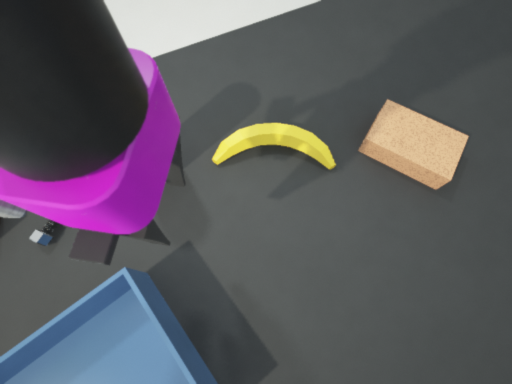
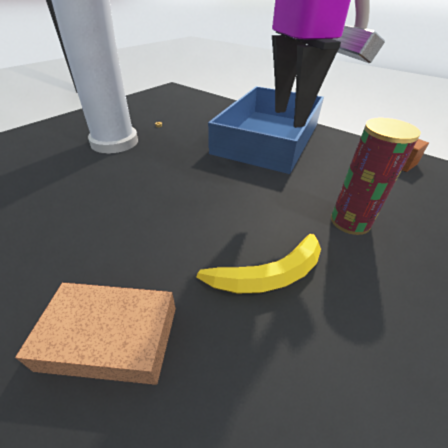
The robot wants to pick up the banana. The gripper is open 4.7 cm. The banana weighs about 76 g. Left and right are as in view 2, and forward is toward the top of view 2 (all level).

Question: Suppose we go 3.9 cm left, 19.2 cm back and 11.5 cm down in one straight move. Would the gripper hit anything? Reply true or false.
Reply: true
